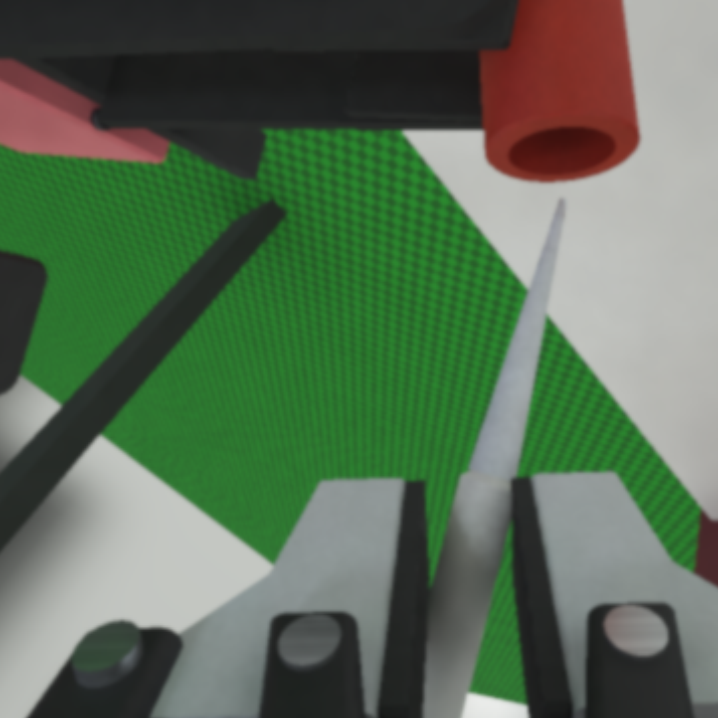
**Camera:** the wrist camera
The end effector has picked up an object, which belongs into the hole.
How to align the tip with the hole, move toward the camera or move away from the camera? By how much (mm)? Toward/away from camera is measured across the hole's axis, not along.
6.1 mm toward

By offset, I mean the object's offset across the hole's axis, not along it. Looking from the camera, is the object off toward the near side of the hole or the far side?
Far side

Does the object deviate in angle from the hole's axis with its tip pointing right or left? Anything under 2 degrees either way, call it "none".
right

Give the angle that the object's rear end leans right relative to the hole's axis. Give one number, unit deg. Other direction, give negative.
-18
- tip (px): (563, 199)
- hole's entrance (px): (561, 152)
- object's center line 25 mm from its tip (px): (514, 387)
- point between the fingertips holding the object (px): (469, 527)
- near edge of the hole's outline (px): (559, 127)
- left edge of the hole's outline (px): (508, 158)
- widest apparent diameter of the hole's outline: 108 px
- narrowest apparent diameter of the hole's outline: 47 px
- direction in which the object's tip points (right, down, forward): [0.28, -0.91, 0.29]
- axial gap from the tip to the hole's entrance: 3.8 mm
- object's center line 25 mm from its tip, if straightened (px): (579, 395)
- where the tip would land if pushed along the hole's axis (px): (561, 173)
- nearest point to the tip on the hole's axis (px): (563, 181)
